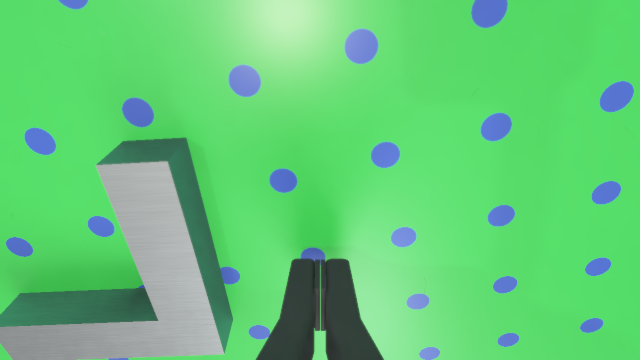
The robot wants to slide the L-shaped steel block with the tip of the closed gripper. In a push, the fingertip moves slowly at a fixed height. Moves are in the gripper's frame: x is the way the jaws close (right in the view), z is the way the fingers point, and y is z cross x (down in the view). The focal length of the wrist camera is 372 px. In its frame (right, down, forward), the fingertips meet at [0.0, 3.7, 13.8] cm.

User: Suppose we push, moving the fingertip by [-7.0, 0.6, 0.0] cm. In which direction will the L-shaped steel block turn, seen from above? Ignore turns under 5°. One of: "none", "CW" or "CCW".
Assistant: none
